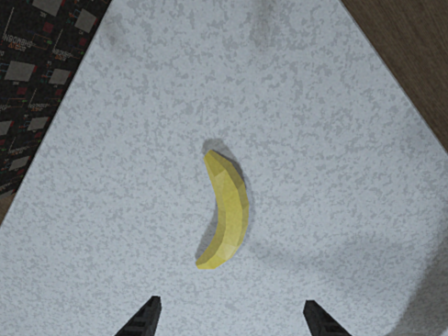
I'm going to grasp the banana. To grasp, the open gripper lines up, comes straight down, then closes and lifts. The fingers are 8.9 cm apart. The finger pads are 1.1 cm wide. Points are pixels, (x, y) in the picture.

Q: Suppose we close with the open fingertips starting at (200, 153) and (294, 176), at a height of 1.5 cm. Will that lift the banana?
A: No.
